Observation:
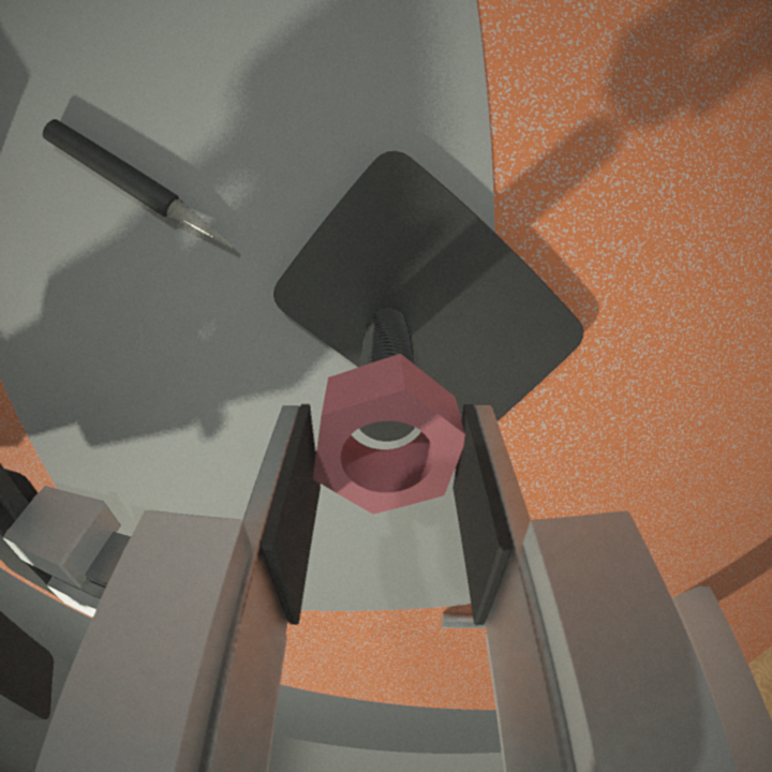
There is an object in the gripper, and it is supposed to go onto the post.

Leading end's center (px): (385, 417)
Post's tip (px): (386, 416)
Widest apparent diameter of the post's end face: 62 px
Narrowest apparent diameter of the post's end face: 51 px
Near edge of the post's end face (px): (387, 389)
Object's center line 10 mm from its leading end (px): (386, 447)
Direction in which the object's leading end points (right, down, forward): [-0.03, -0.50, 0.87]
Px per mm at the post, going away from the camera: 3.6
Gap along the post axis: 10 mm
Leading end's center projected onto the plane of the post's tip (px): (386, 393)
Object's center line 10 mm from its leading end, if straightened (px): (384, 446)
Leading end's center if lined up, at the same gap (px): (385, 441)
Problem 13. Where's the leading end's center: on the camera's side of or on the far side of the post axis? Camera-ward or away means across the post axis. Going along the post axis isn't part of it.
Camera's side
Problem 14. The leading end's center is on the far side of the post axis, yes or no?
No
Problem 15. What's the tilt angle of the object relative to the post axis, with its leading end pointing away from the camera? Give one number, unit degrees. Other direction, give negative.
-1
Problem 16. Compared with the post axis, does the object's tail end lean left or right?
Right
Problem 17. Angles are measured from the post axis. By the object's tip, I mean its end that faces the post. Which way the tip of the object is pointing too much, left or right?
It points too much to the left.
